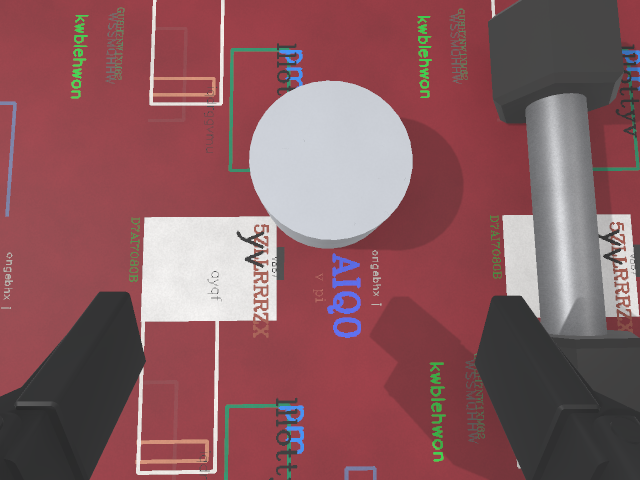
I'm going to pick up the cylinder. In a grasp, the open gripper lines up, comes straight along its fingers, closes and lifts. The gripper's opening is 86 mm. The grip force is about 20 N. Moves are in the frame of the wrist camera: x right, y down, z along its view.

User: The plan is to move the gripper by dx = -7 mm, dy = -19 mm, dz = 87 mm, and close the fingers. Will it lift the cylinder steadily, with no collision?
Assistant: No
